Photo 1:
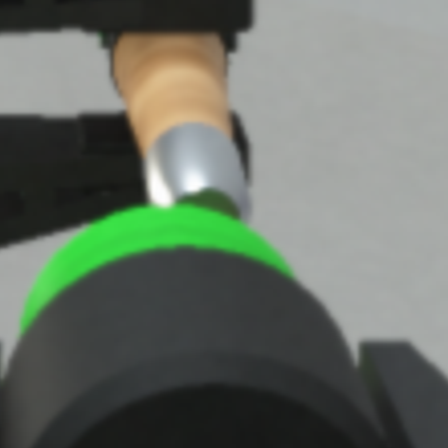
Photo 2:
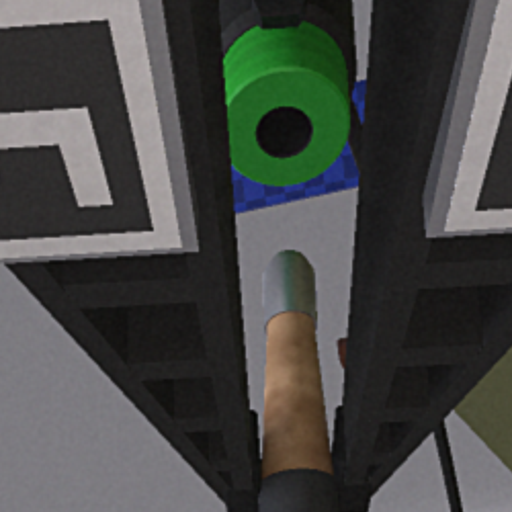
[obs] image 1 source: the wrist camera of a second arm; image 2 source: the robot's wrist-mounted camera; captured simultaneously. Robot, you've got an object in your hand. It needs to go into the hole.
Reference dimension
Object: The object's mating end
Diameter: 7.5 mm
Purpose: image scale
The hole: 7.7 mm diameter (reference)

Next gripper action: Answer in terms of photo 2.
Shift the object 5 mm towards the camera. Then push it straight in.

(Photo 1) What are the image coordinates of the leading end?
(204, 221)

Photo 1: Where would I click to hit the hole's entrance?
(164, 338)

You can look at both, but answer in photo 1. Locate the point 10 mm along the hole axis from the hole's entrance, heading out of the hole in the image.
(150, 271)

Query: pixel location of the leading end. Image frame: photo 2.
(288, 263)

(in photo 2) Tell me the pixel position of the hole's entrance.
(284, 133)

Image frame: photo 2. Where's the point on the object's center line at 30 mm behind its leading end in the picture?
(296, 455)

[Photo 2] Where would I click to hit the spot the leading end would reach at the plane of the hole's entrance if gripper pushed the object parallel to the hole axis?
(284, 161)

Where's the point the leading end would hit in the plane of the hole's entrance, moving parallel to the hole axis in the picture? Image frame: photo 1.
(237, 336)

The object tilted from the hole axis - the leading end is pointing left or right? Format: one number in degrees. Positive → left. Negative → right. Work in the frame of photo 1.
1

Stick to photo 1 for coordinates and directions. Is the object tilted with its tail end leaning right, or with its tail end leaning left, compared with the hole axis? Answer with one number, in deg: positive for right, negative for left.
1
